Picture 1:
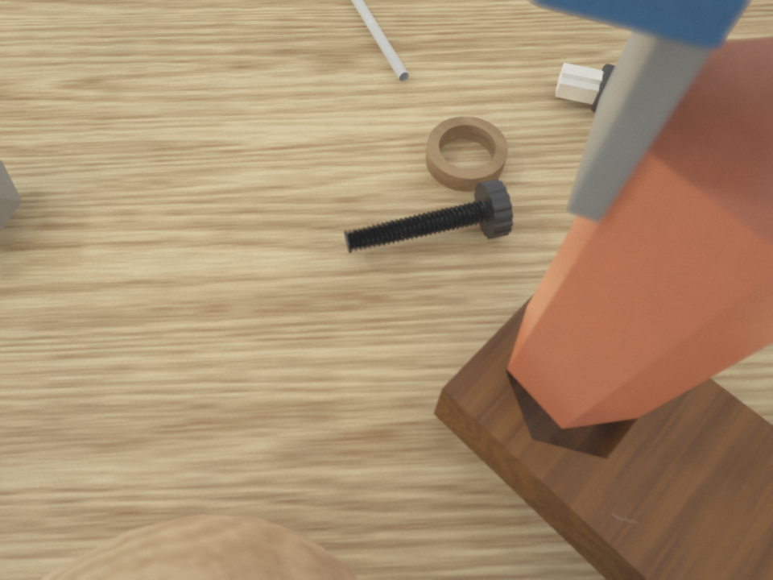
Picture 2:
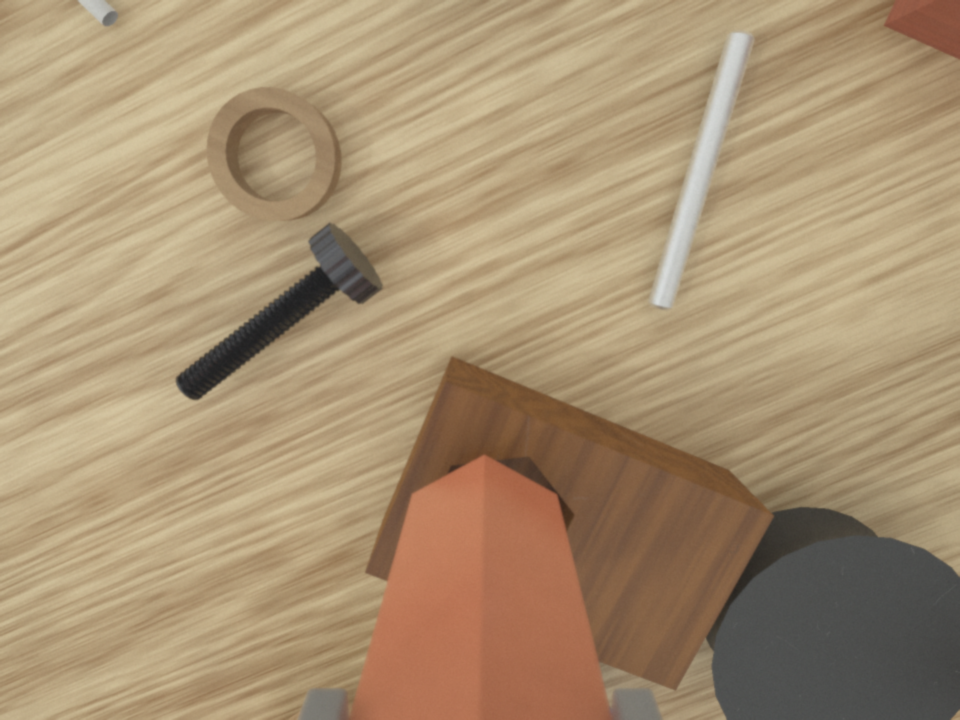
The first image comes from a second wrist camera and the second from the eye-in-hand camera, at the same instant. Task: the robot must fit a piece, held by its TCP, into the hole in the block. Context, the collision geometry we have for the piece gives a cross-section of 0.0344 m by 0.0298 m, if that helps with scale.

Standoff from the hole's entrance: 10 mm
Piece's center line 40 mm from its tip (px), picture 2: [482, 659]
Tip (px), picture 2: [484, 532]
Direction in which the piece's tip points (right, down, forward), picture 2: [0.01, -0.21, 0.98]
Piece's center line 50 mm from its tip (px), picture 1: [689, 246]
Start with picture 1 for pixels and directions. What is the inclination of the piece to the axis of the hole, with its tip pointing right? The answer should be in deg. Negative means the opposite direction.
0
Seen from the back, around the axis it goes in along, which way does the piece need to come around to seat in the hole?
Clockwise
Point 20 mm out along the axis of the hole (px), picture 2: [500, 570]
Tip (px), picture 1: [579, 359]
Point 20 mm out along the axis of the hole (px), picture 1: [605, 362]
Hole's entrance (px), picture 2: [498, 523]
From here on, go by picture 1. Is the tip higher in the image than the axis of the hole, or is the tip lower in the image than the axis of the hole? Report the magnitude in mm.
Higher, 4 mm
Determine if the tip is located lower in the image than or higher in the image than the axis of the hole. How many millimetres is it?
Higher, 4 mm
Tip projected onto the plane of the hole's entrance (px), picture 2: [484, 511]
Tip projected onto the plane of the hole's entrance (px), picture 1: [566, 372]
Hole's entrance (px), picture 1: [575, 388]
